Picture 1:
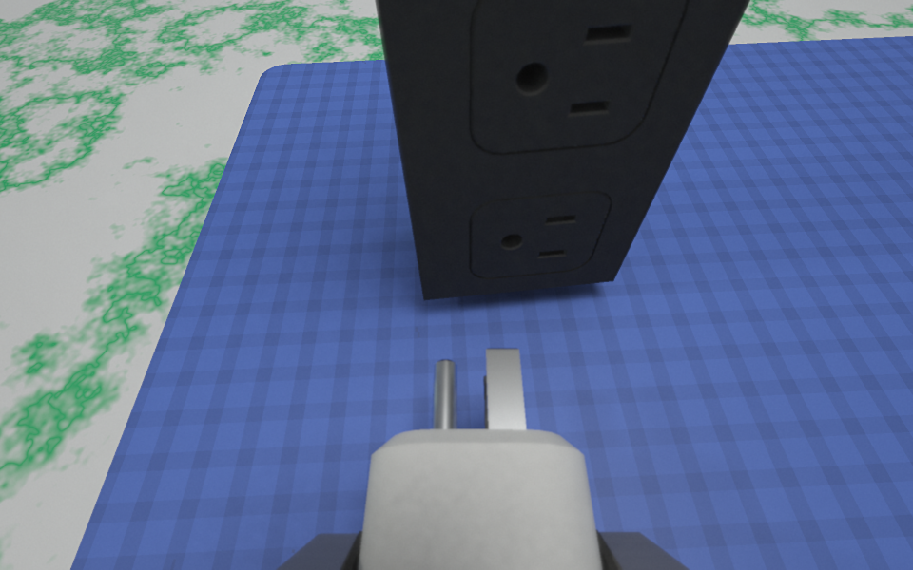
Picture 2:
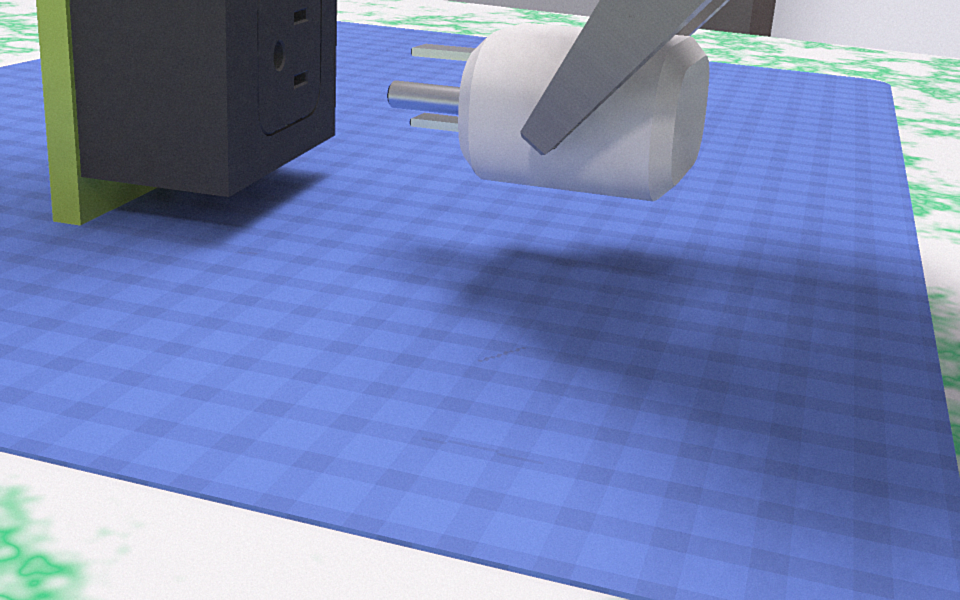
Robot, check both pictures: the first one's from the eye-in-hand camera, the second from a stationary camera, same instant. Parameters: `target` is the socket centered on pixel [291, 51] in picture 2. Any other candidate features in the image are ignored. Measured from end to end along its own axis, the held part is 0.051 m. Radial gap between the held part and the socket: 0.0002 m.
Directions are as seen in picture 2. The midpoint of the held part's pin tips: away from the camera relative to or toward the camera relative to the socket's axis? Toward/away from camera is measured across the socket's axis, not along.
Toward
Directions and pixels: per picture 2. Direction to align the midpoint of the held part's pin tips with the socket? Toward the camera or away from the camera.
Away
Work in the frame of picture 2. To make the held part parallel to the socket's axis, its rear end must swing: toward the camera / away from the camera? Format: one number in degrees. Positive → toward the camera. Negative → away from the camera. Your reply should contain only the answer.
-6.5
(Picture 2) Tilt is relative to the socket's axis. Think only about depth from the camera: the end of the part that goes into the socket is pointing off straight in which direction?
Away from the camera
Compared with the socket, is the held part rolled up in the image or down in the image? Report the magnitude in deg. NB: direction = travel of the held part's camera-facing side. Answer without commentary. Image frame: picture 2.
Up, 0.6 degrees
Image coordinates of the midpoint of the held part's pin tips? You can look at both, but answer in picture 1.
(474, 363)
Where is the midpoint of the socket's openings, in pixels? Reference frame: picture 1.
(535, 239)
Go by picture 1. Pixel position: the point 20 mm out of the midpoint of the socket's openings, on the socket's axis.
(555, 310)
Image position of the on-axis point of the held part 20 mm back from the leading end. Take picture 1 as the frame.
(476, 467)
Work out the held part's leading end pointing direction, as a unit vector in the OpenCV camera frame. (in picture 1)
[0.01, -0.81, 0.59]
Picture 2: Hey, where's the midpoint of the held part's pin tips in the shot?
(405, 88)
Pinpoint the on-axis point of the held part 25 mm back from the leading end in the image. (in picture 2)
(538, 102)
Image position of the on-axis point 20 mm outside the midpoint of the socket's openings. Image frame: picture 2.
(387, 61)
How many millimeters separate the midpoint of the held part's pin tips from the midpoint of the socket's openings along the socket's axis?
30 mm
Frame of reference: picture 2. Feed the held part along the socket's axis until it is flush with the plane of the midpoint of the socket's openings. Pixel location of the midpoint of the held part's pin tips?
(251, 71)
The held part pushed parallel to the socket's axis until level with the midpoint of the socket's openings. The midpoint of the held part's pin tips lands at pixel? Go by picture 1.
(459, 250)
